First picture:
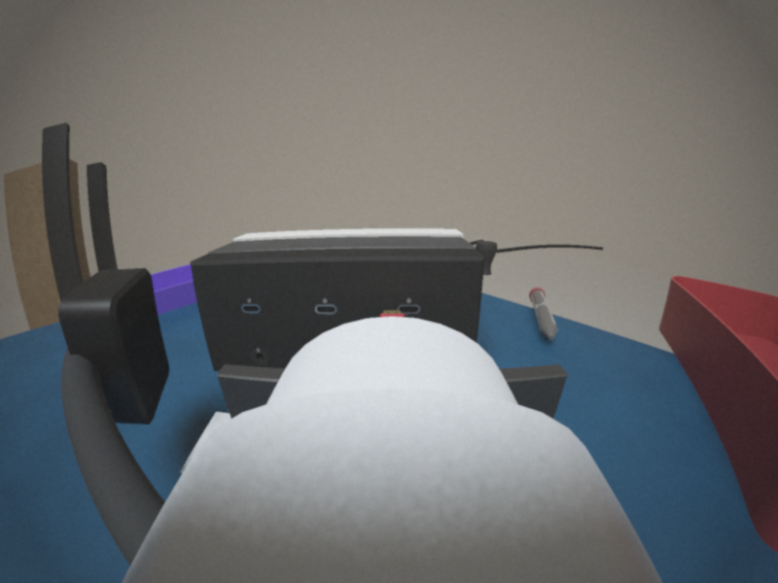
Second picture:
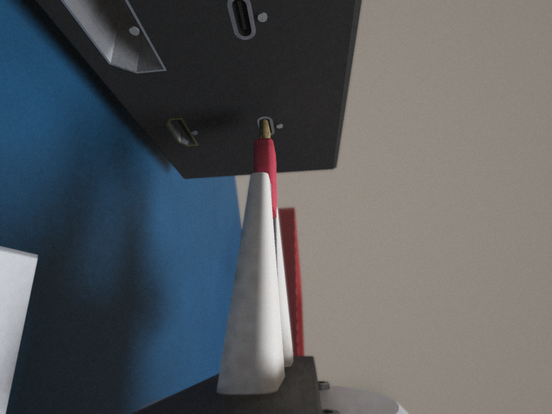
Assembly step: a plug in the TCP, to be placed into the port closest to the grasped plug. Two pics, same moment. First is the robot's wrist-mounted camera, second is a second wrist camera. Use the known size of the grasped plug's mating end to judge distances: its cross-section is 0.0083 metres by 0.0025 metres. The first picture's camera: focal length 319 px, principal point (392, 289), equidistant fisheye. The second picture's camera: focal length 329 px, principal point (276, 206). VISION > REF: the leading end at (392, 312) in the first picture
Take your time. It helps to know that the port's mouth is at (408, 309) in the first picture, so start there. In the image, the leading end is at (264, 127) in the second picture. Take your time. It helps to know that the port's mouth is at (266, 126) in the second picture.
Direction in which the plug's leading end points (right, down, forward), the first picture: [0.00, -0.32, 0.95]
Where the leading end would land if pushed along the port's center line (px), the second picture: (264, 111)
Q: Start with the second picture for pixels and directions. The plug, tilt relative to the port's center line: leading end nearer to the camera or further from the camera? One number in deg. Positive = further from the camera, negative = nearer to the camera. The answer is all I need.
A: 0
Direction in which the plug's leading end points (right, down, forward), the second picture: [-0.02, -0.93, 0.36]
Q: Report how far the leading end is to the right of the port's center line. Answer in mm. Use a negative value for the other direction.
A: -0.4
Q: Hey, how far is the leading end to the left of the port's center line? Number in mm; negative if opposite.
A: 0.4
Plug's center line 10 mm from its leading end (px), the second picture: (265, 157)
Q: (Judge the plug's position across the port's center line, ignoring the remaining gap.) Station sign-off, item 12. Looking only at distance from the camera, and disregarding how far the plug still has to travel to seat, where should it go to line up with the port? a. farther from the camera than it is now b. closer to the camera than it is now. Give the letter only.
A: a
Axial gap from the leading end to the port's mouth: 5.4 mm
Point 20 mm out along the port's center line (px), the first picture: (411, 327)
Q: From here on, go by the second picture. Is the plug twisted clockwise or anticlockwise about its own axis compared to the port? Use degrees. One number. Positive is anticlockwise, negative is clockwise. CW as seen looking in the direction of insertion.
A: 0
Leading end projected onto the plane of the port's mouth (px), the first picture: (392, 308)
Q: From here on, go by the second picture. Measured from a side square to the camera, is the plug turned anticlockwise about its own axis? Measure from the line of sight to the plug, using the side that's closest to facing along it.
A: Yes
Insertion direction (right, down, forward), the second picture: [-0.02, -0.93, 0.36]
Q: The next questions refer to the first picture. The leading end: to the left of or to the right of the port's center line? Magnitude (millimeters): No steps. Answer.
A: 7.6 mm left
